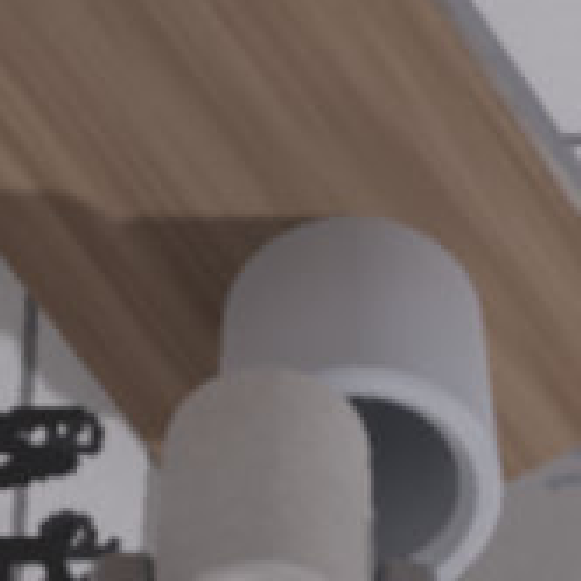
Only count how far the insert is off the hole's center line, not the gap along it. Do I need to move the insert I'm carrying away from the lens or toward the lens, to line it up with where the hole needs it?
I need to move it away from the lens.

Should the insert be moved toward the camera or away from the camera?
away from the camera

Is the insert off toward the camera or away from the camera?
toward the camera

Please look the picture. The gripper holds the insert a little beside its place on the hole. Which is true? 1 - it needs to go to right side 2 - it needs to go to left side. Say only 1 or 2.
1

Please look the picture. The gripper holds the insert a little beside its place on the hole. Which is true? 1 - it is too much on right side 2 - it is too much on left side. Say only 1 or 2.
2
